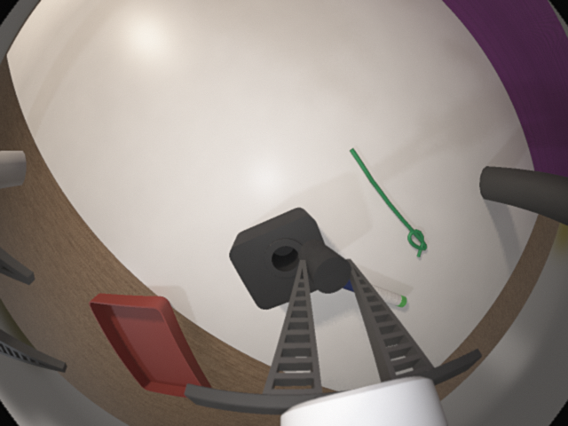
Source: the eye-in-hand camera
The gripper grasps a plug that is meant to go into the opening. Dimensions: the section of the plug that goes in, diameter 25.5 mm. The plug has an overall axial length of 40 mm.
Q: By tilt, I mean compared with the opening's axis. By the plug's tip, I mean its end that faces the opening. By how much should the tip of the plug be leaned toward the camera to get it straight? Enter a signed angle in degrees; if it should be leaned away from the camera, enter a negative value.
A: -3°
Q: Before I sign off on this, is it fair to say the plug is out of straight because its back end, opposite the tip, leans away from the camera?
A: Yes
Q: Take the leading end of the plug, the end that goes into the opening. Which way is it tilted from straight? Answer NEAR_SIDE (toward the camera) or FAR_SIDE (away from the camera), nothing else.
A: NEAR_SIDE
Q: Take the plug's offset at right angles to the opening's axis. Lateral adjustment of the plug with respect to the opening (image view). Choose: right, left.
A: Left
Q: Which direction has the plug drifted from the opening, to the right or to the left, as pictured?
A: It has drifted to the right.
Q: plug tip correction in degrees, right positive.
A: 7
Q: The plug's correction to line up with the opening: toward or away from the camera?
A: Away
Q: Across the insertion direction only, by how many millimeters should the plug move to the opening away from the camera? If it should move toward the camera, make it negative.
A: +7 mm
